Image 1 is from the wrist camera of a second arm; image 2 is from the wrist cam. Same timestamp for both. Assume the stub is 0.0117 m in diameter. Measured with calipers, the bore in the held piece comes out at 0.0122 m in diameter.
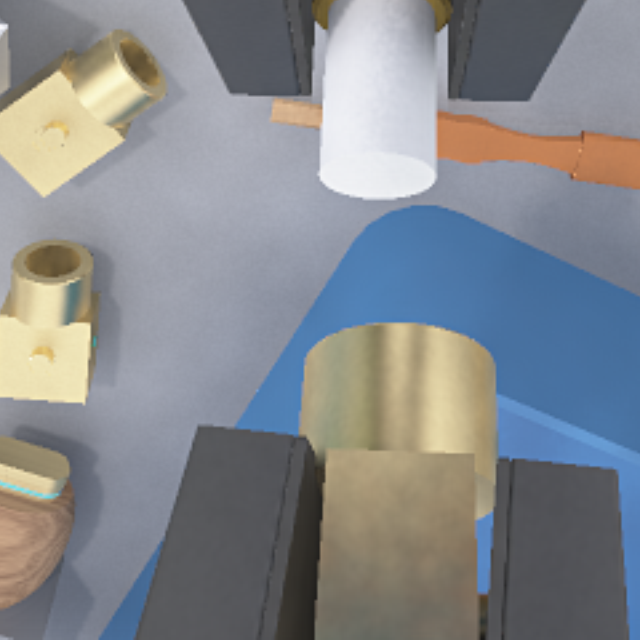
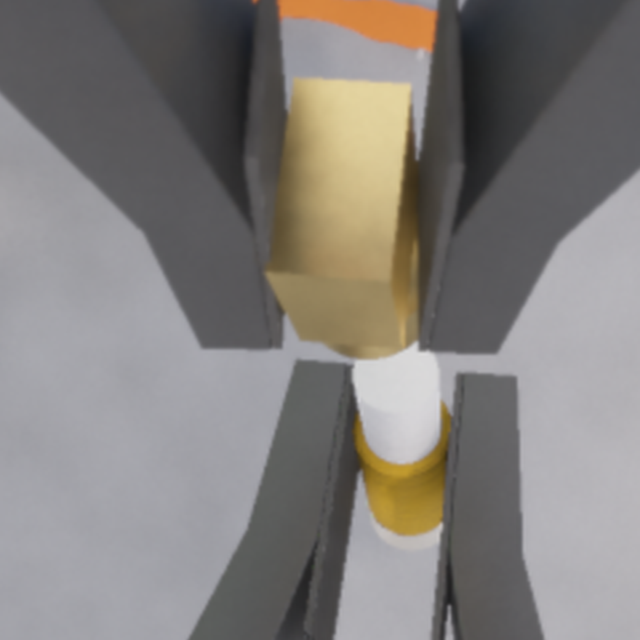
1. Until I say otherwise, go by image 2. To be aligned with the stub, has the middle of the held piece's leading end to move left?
no

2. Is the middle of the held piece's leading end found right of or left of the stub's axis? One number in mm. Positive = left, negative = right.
2

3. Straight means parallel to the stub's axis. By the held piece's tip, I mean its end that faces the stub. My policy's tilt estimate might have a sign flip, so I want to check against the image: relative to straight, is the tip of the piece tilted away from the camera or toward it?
The tip is tilted away from the camera.

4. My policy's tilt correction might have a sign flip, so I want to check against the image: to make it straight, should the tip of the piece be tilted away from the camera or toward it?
The tip should be tilted toward the camera.

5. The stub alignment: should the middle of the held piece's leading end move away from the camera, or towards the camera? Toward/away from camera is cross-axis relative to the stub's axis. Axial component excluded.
towards

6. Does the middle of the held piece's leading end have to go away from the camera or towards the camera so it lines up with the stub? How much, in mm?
3 mm towards

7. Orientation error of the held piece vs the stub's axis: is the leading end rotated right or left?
right

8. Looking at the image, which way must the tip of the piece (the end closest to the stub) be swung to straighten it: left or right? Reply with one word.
left

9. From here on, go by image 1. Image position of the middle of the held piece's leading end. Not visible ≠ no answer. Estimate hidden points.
x=400, y=365

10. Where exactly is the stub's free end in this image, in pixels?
x=377, y=176

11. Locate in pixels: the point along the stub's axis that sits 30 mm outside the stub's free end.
x=369, y=506

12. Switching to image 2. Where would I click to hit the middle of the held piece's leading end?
x=369, y=292

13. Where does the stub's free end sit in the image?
x=395, y=373

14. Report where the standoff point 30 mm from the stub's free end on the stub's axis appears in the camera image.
x=381, y=258

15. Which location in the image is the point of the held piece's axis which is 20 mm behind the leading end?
x=354, y=232

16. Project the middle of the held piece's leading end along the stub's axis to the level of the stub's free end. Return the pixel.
x=379, y=355

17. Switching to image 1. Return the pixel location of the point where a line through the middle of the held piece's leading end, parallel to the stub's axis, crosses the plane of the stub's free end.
x=402, y=186
